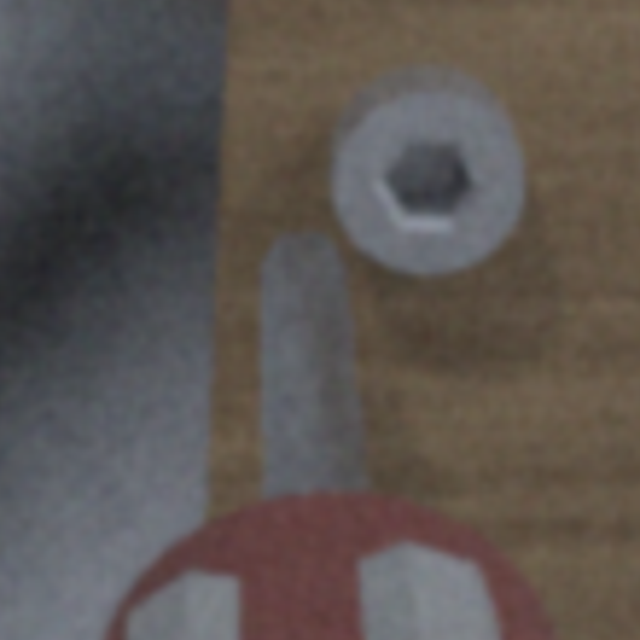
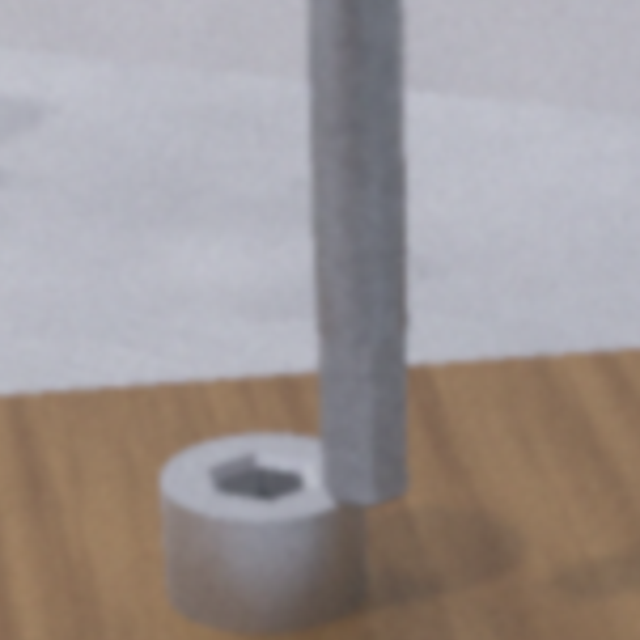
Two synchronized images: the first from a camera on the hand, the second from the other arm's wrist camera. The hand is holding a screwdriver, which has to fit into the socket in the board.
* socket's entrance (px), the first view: [429, 184]
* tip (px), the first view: [302, 264]
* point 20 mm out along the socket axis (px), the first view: [449, 283]
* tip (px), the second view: [365, 492]
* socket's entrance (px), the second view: [263, 476]
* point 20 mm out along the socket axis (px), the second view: [250, 150]
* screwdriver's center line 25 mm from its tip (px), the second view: [356, 66]
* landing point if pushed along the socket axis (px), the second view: [365, 525]
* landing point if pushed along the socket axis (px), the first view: [302, 254]
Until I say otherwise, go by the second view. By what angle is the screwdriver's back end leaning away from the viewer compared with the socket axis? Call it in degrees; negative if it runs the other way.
1
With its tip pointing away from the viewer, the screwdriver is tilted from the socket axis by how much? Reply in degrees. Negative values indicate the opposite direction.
-1
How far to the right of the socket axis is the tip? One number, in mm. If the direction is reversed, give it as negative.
6.0
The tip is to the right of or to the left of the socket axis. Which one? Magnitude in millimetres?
right, 6.0 mm
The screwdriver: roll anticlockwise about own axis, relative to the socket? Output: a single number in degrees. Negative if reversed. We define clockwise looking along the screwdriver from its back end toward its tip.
4
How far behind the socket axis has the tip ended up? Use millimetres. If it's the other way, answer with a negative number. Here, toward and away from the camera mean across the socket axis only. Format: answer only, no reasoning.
-7.3
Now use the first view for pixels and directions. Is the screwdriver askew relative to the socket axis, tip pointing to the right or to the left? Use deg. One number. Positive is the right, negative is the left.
-1
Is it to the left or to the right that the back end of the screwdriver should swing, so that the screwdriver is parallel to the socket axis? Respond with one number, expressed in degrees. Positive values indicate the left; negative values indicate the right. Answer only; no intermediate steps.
1
